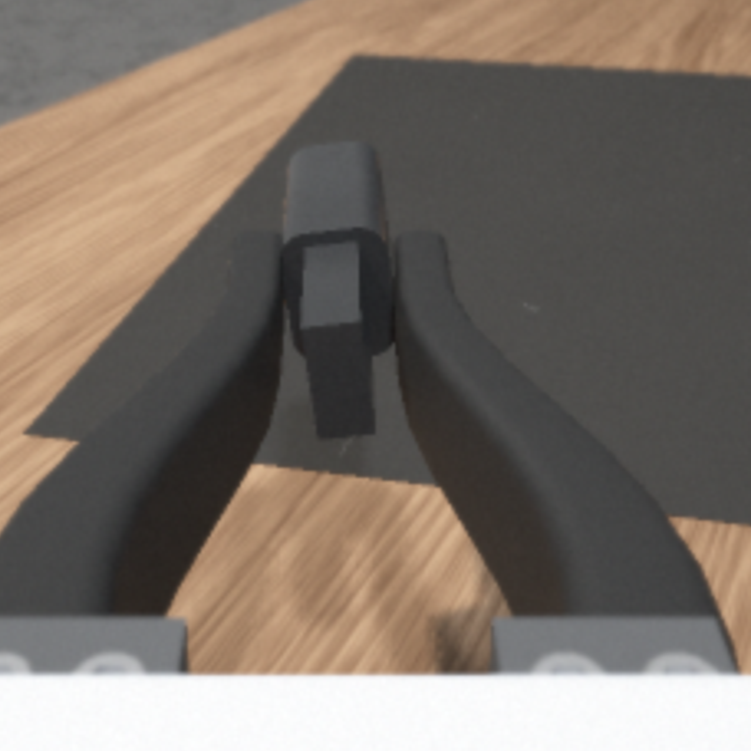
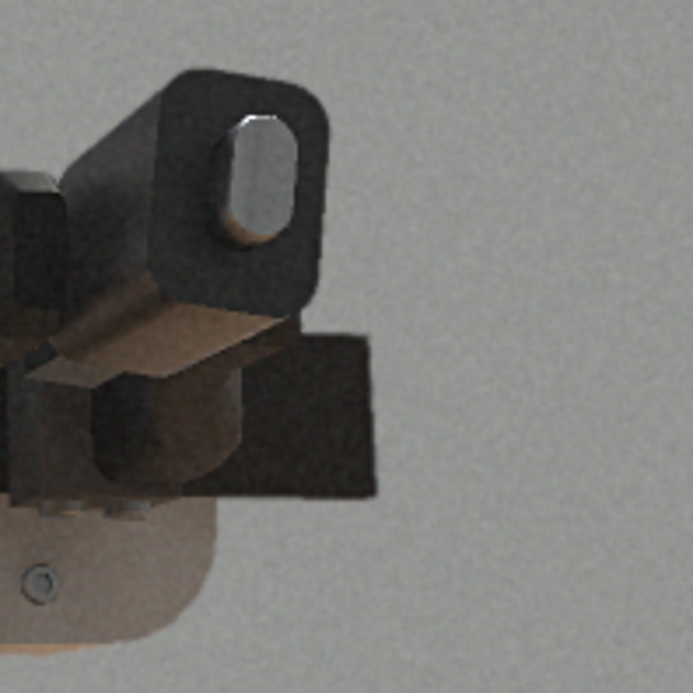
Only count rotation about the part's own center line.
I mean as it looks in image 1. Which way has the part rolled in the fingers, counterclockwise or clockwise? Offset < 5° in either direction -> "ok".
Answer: counterclockwise
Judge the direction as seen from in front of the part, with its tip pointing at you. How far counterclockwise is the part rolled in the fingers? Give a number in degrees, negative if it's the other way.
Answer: -7
